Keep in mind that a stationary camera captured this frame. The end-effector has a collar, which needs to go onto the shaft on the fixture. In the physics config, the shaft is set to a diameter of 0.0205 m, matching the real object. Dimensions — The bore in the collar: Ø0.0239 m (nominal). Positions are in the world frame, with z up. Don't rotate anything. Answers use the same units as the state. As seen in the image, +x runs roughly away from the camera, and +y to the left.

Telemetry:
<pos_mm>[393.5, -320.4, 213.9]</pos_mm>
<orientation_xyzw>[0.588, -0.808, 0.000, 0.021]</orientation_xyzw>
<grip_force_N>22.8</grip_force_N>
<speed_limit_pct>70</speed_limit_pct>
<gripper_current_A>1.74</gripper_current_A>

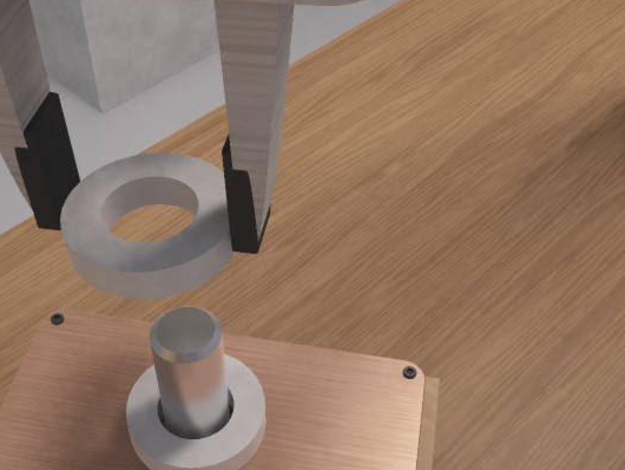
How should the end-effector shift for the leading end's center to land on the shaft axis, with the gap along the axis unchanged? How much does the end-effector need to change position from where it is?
[-1.6, -4.5, 0.0]
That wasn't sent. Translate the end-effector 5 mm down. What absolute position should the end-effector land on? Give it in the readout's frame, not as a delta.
[393.5, -320.4, 208.9]
